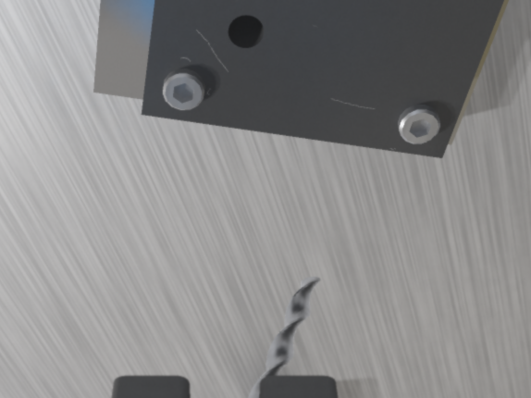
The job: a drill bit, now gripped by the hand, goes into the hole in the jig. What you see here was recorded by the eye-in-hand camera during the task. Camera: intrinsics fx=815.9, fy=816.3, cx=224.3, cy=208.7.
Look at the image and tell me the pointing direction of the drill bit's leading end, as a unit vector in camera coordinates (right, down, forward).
[0.34, -0.57, 0.75]
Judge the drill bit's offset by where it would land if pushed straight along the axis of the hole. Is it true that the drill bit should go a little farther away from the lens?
No
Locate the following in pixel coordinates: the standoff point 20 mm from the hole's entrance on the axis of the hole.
[248, 107]
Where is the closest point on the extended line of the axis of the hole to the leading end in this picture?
[247, 72]
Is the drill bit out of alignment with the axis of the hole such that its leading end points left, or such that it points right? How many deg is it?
right, 19°
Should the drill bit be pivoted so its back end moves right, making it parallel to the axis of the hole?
yes
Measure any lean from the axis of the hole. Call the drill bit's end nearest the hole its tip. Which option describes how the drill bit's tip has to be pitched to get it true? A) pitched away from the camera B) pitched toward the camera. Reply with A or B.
B
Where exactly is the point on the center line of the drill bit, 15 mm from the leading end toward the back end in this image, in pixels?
[281, 351]
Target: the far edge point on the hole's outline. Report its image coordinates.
[247, 48]
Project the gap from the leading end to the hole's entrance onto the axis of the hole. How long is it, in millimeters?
11.7 mm
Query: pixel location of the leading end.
[310, 281]
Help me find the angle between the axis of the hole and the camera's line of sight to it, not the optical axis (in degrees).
25°
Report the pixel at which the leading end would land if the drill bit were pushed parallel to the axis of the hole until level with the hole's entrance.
[305, 231]
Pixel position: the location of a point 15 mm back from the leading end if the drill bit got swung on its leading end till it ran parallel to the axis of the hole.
[319, 357]
